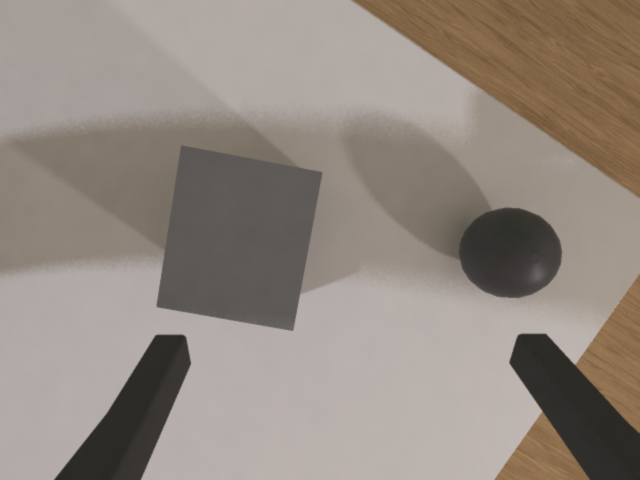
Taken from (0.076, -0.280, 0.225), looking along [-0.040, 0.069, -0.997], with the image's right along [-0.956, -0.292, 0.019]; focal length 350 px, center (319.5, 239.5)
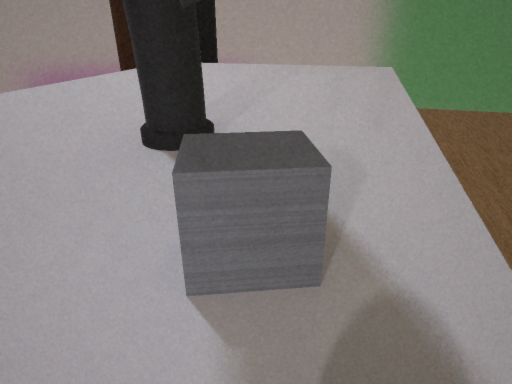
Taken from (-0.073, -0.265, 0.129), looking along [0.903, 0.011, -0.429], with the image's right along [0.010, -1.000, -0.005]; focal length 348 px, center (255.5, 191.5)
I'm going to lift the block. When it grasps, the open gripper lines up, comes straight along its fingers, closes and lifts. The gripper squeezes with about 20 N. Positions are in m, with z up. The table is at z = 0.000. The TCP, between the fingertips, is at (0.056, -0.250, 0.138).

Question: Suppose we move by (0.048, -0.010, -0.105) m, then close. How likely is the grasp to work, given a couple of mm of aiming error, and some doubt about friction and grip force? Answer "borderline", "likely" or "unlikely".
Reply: likely

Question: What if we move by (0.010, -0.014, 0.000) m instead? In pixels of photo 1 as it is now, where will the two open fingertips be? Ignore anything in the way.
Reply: (165, 285) and (493, 285)

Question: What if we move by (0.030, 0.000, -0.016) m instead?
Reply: (110, 298) and (387, 298)

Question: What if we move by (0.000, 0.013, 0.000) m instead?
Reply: (175, 396) and (495, 394)

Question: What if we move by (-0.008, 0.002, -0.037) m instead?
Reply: (246, 320) and (473, 319)

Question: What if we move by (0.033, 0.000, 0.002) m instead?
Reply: (53, 315) and (392, 315)

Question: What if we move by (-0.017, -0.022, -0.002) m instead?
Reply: (278, 285) and (596, 285)

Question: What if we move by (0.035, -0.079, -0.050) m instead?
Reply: (200, 77) and (419, 79)

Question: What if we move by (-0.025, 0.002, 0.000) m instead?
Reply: (282, 384) and (599, 382)
